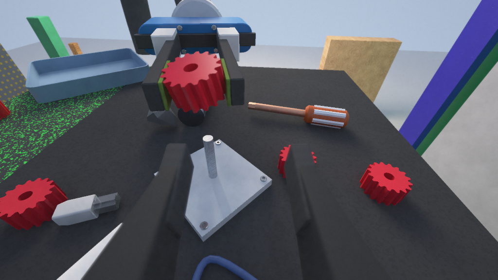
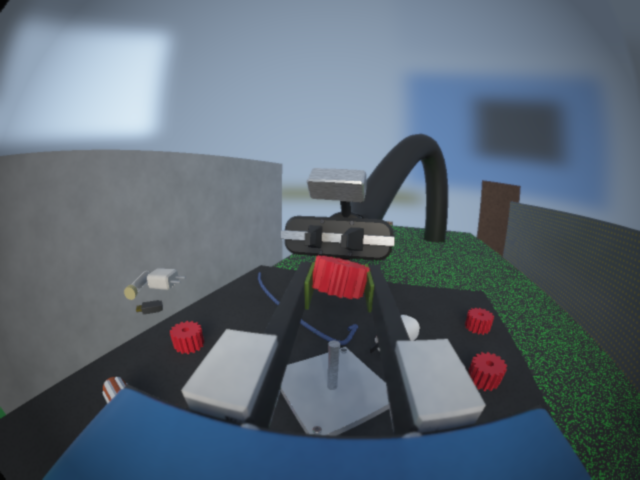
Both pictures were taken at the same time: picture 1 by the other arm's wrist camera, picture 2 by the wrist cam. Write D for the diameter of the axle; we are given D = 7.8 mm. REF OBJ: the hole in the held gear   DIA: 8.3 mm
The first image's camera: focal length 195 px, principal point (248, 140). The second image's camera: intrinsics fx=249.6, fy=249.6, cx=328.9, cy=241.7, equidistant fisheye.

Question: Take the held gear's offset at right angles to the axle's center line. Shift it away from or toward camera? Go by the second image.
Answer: Toward
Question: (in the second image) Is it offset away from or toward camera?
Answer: Away
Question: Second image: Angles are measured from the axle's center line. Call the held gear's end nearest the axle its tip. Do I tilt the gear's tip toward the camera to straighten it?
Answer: No.
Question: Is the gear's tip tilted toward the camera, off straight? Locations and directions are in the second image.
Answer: Yes.
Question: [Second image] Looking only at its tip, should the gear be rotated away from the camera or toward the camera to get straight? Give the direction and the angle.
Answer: Away from the camera, 11°
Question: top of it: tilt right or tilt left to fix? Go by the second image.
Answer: left
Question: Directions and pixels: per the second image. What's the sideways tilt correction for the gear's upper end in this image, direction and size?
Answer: Left, 11°
